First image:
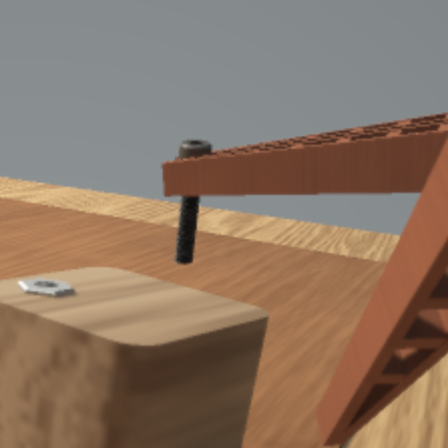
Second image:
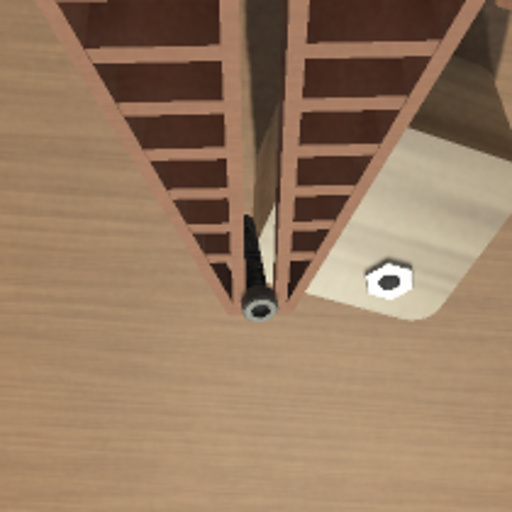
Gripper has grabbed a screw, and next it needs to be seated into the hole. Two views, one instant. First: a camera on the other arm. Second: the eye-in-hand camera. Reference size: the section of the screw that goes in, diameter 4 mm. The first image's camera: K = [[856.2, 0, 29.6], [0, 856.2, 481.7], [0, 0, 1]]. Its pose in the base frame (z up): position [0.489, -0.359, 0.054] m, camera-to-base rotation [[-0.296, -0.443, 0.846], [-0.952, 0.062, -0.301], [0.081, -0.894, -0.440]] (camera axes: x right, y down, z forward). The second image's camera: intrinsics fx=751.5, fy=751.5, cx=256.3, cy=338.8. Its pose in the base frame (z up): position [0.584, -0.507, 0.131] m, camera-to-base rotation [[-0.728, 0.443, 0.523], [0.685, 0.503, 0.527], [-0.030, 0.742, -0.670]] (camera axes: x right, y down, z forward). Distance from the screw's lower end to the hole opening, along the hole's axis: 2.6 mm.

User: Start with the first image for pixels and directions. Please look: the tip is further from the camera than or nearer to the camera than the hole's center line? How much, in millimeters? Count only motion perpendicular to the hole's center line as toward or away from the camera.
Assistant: 23 mm further

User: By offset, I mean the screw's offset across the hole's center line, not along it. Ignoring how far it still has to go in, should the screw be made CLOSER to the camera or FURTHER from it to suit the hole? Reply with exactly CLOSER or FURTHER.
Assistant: CLOSER

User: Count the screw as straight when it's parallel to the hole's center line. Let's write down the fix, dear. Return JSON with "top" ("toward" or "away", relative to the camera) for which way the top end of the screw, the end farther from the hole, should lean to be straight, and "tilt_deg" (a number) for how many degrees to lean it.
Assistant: {"top": "away", "tilt_deg": 8.6}

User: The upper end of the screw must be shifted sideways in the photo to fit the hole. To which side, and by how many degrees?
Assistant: Right, 3.4°
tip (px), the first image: (183, 261)
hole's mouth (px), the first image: (46, 284)
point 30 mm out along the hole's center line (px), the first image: (62, 110)
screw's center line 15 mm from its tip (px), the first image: (191, 187)
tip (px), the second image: (244, 222)
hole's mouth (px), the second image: (389, 282)
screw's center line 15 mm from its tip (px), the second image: (254, 276)
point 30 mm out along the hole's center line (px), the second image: (404, 397)
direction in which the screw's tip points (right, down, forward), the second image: [-0.13, -0.74, 0.66]
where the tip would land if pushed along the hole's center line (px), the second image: (244, 213)
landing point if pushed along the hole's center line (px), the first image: (181, 274)

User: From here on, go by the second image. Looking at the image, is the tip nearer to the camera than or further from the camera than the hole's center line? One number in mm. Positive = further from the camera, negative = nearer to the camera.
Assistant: -20

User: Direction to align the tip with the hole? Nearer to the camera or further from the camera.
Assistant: further
